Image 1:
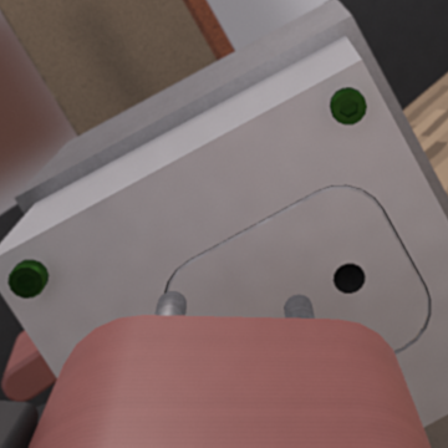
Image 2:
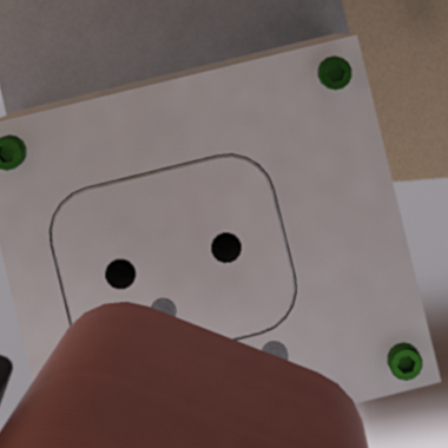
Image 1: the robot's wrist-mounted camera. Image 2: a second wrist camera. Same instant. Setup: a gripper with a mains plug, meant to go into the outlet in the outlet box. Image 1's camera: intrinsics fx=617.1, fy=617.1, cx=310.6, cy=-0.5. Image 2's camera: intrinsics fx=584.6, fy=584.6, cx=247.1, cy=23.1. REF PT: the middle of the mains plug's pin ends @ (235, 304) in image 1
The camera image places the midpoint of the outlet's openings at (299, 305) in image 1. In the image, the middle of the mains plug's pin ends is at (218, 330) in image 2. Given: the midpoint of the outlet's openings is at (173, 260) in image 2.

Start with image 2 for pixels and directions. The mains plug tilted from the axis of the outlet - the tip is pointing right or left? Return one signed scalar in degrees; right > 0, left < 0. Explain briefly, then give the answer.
Tip at (218, 330)
20 mm back along its center line: (204, 415)
If it were straight, that would be at (213, 412)
The difference has a component of 8.8 px left
At about 7.87 px/mm, that's 8.8 / 7.87 = 1.1 mm
Its back end leans asin(1.1 / 20) = 3° that way, so its tip points right
So: 3
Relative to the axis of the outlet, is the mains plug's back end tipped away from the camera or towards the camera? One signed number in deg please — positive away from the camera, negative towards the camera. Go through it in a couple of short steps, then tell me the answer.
Tip at (218, 330)
20 mm back along its center line: (204, 415)
If it were straight, that would be at (213, 412)
The difference has a component of 3.8 px away from the camera
At about 7.91 px/mm, that's 3.8 / 7.91 = 0.5 mm
Its back end leans asin(0.5 / 20) = 1° that way, so its tip points towards the camera
So: 1
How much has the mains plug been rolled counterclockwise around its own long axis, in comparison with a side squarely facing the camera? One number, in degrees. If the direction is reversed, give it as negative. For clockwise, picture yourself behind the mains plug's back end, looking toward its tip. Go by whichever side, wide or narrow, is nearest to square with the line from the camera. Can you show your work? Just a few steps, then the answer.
Across its tip, its midline runs from (151, 304) to (286, 357)
Square to the camera, that would run from (148, 317) to (289, 344)
So it's rolled about 10° clockwise
So: -10
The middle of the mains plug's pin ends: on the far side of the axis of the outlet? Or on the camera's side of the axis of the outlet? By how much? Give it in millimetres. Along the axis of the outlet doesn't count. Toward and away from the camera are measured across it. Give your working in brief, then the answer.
Image 2: tip at (218, 330), outlet at (173, 260)
Image 1: tip at (235, 304), outlet at (299, 305)
Let g be the gap along the axis, d the offset away from image 2's camera, and s the offset to the right in image 2
s ≈ 9.4 mm
In image 2 it looks 8.3 mm out along the axis: 0.38 g + 0.92 d - 0.1 s = 8.3
In image 1 it looks -1.0 mm out along the axis: 0.54 g - 0.84 d + 0.03 s = -1.0
Solving: g = 8.1 mm, d = 6.7 mm
So: Far side, 6.7 mm
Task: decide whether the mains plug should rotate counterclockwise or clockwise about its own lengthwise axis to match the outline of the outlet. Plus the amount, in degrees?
Counterclockwise, 34 degrees
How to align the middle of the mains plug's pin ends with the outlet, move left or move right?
Left
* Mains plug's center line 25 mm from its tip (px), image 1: (234, 432)
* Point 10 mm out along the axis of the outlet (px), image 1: (302, 345)
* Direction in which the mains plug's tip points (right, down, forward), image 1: [-0.11, -0.08, 0.99]
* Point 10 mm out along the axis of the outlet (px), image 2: (166, 286)
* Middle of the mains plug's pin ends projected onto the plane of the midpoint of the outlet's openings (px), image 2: (220, 306)
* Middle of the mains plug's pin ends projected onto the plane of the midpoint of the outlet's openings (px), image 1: (238, 275)
